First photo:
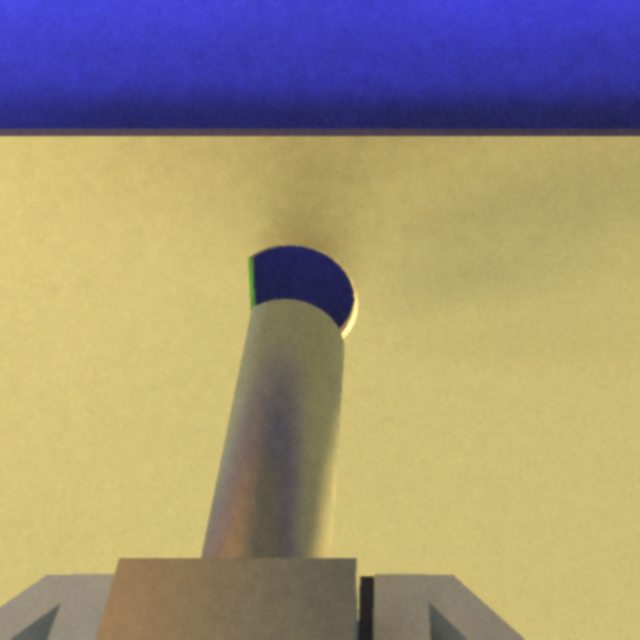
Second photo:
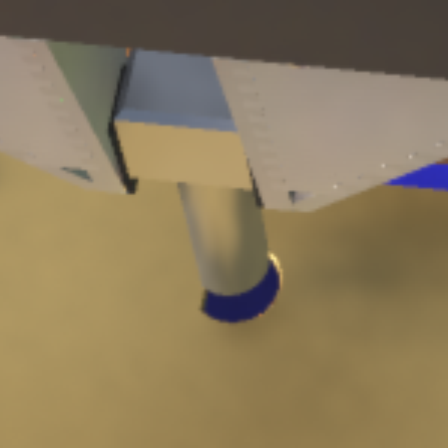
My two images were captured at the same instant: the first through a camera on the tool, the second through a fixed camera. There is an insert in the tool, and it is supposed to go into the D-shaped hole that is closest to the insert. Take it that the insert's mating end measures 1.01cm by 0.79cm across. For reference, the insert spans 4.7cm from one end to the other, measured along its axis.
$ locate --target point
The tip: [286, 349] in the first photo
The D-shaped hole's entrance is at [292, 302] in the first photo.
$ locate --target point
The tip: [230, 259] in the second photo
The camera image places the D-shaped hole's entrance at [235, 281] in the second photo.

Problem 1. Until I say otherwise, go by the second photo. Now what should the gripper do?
It's lined up and straight, so guide it straight in.
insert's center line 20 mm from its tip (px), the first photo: [264, 503]
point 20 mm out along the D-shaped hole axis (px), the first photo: [273, 436]
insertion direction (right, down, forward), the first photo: [0.00, -0.39, 0.92]
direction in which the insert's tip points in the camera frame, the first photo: [0.00, -0.39, 0.92]
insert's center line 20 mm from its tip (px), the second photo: [214, 185]
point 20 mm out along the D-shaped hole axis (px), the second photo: [220, 210]
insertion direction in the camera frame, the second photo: [0.02, 0.53, 0.85]
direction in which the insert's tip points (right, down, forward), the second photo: [0.02, 0.53, 0.85]
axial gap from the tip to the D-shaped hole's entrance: 7.2 mm
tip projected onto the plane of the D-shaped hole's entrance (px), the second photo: [235, 284]
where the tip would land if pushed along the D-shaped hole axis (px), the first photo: [292, 306]
